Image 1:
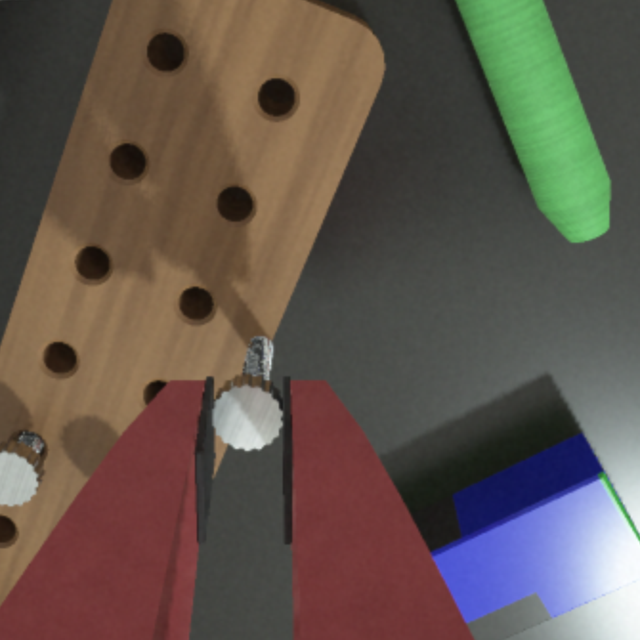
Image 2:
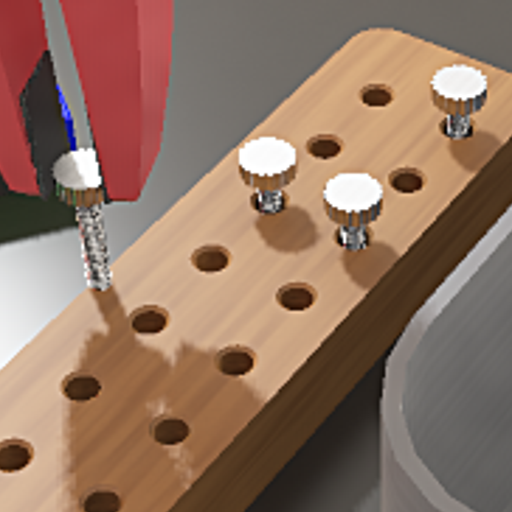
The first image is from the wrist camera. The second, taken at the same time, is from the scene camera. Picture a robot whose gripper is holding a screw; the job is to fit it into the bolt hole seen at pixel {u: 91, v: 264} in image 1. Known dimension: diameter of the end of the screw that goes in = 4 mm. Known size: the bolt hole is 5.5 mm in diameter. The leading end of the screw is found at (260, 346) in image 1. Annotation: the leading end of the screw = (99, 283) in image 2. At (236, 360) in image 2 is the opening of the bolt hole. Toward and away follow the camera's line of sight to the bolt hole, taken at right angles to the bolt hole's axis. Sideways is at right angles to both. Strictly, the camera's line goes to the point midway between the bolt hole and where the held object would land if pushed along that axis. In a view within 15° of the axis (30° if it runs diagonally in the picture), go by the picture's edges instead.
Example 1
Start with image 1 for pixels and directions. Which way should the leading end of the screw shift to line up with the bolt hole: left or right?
left
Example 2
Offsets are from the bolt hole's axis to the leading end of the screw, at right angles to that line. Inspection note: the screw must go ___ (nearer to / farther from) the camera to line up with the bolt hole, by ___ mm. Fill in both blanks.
Nearer to, 0.7 mm
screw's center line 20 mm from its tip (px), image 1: (249, 402)
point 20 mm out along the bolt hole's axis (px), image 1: (55, 309)
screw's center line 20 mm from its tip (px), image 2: (86, 191)
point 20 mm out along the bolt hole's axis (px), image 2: (228, 268)
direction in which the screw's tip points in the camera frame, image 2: [0.00, 0.69, 0.72]
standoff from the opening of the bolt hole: 0.2 mm
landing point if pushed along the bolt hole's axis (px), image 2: (99, 283)
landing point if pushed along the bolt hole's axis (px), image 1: (260, 346)
